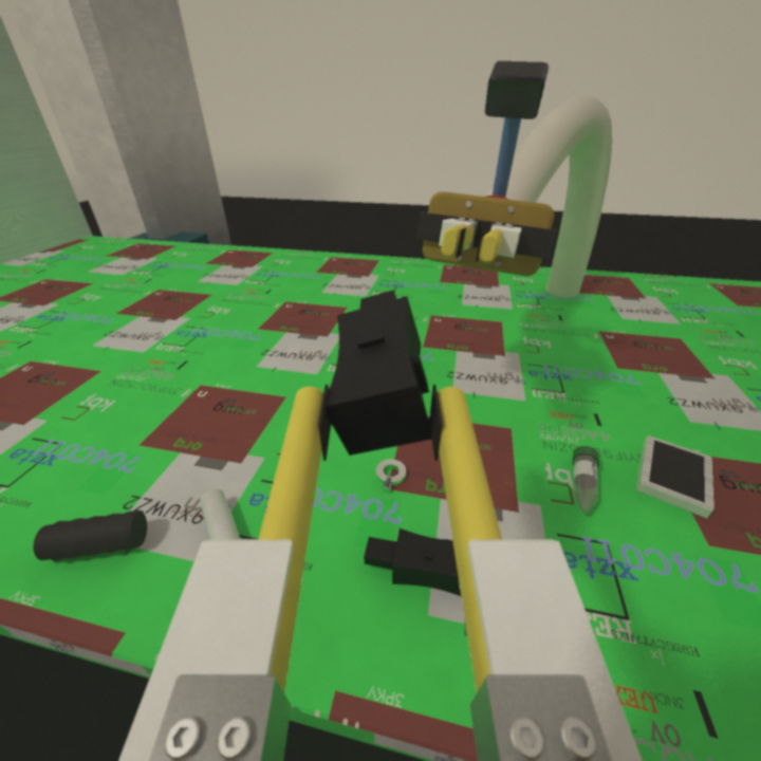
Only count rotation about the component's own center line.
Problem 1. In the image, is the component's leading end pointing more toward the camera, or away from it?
away
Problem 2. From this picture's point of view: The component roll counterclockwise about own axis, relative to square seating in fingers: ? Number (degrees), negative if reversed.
17
